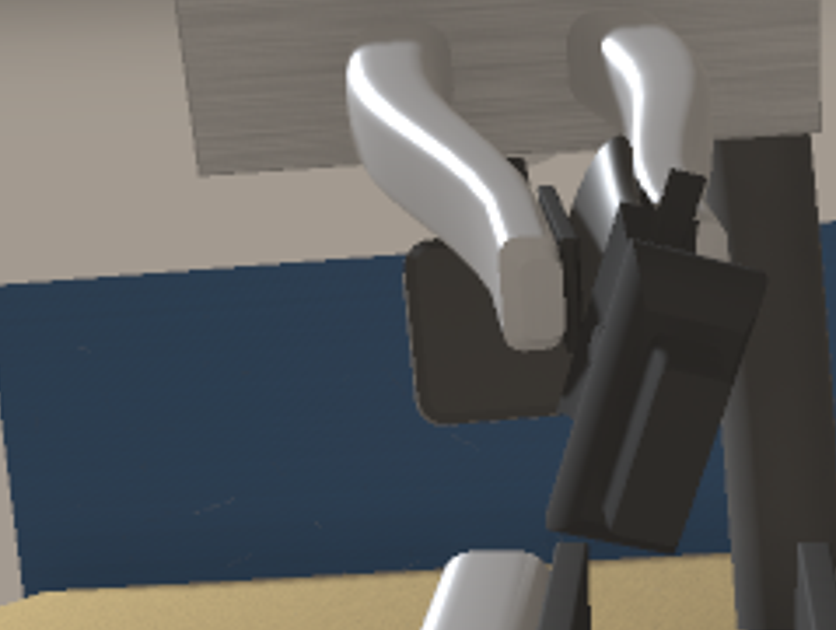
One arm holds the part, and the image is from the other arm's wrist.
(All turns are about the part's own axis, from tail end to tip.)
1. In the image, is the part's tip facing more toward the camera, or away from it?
toward

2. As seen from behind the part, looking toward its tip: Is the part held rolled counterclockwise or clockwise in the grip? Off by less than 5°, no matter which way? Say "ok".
counterclockwise

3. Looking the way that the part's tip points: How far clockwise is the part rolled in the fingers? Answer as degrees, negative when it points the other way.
-18
